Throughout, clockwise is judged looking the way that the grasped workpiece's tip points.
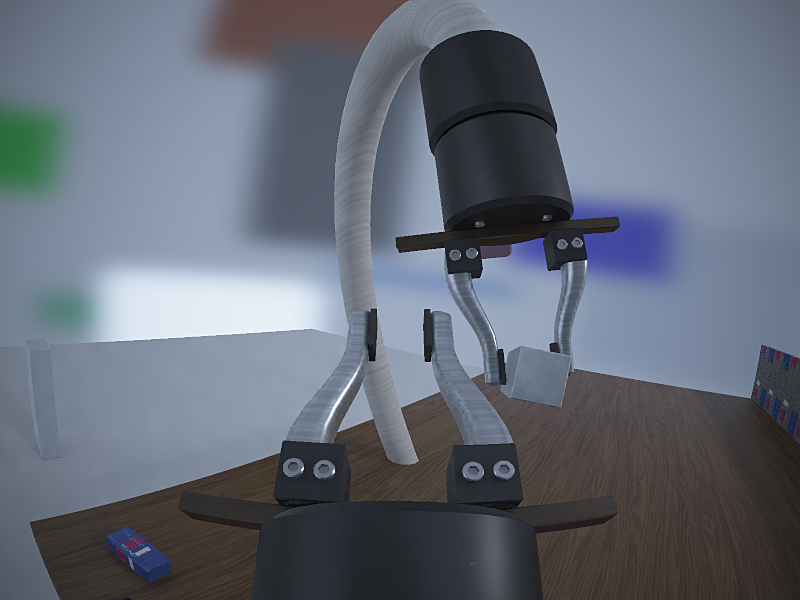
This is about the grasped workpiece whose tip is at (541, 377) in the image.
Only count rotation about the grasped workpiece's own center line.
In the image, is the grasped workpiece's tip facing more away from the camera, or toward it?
toward
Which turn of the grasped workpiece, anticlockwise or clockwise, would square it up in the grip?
clockwise
